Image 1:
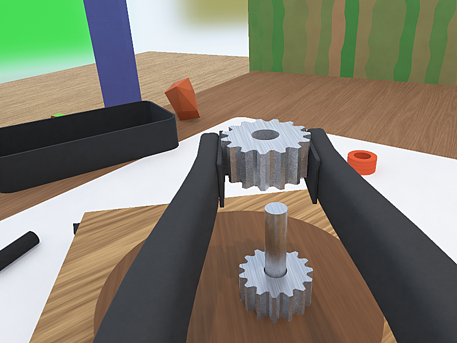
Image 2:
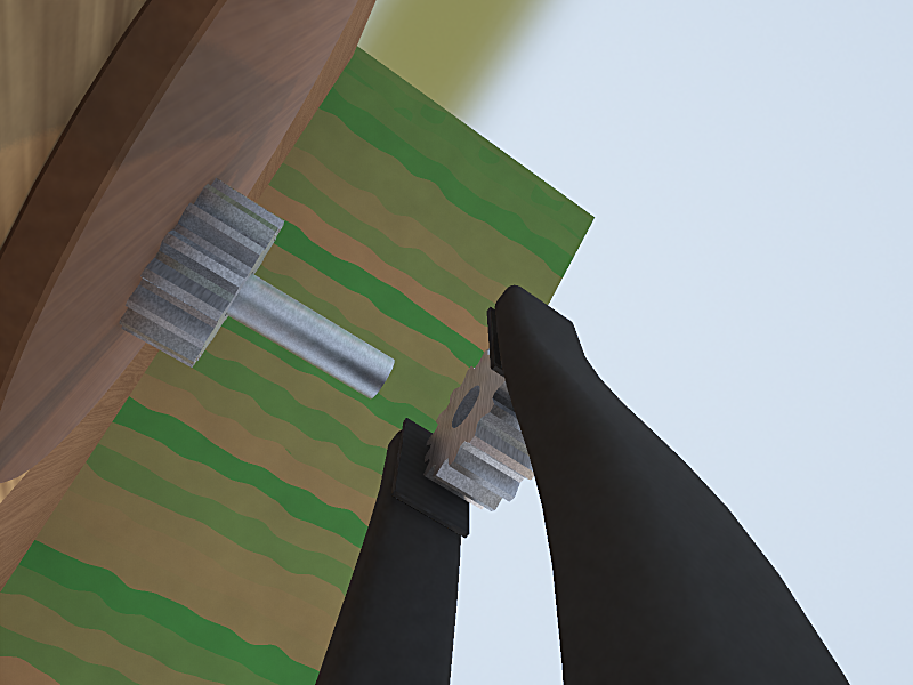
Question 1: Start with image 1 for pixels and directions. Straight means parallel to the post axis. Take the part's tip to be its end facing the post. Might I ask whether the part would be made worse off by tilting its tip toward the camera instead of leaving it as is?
No
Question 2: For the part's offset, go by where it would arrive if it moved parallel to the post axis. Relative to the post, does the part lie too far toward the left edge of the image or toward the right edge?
It lies too far toward the left edge.
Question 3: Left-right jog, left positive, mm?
-3.9 mm
